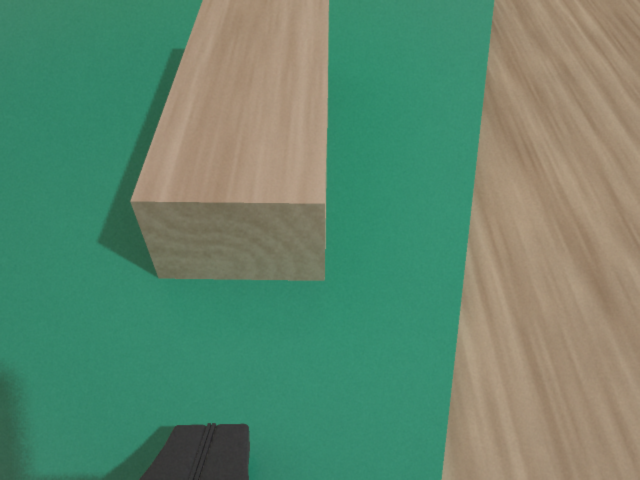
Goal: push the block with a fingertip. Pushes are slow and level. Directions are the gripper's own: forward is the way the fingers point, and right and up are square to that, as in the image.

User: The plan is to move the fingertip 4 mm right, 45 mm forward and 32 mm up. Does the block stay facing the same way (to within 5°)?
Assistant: Yes

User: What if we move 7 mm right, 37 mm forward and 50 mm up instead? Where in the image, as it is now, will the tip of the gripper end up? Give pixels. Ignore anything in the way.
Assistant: (255, 170)
